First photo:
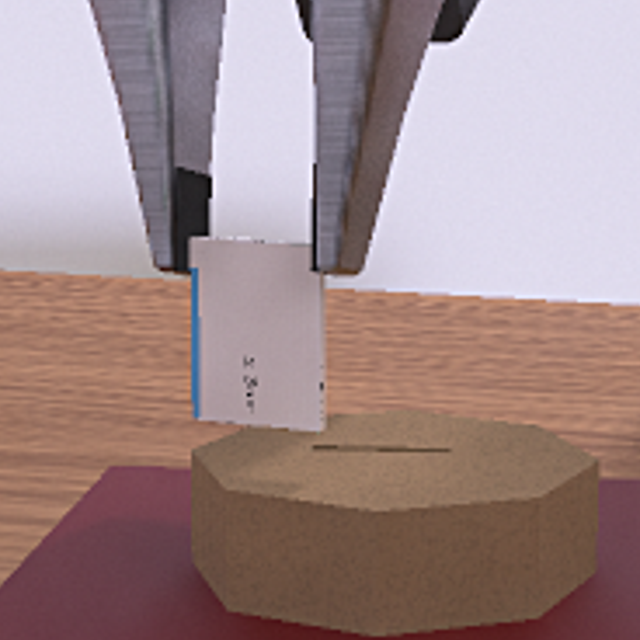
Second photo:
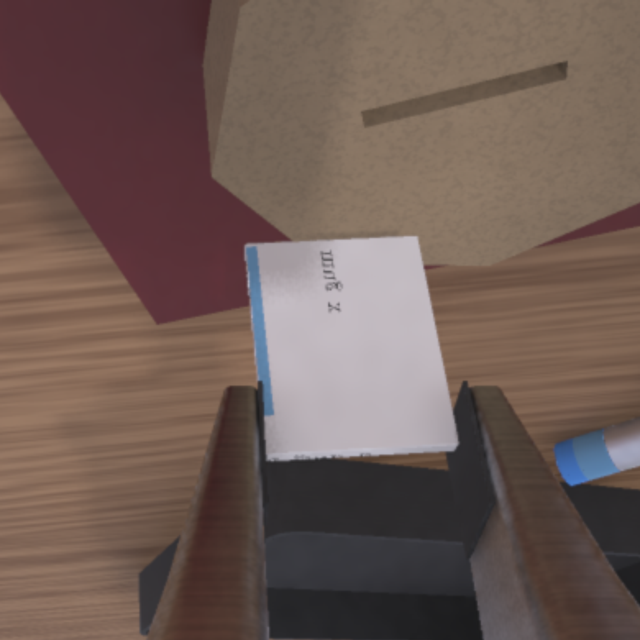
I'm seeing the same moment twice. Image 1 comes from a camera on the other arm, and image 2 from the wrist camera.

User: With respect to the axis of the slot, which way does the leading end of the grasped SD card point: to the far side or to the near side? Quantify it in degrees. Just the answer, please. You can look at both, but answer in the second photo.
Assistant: 0 deg
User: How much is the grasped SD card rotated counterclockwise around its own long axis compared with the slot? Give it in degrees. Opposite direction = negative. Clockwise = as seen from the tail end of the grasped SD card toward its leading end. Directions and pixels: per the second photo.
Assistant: -16
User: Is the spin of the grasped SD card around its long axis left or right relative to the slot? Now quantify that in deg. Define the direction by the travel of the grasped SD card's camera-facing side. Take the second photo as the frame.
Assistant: 16 deg right
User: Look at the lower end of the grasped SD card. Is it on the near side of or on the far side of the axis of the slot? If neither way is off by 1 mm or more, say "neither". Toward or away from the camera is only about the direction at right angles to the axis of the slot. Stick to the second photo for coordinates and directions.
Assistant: far side
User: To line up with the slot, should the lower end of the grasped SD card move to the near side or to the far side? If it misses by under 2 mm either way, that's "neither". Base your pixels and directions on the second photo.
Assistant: near side
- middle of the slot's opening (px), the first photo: (380, 449)
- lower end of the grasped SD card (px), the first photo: (258, 425)
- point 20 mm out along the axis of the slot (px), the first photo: (381, 340)
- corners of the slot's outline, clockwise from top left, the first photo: (312, 445), (450, 448), (449, 453), (310, 449)
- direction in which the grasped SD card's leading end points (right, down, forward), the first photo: [-0.02, 0.98, 0.21]
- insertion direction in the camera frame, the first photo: [-0.02, 0.98, 0.21]
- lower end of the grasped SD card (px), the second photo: (330, 243)
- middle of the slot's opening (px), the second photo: (462, 95)
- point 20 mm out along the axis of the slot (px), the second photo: (494, 224)
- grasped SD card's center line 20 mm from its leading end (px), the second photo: (349, 368)
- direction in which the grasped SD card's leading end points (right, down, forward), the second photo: [-0.06, -0.89, 0.45]
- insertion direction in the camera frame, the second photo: [-0.06, -0.89, 0.45]
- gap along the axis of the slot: 7 mm
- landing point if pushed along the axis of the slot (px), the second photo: (324, 201)
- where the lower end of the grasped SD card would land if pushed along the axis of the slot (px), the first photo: (258, 466)
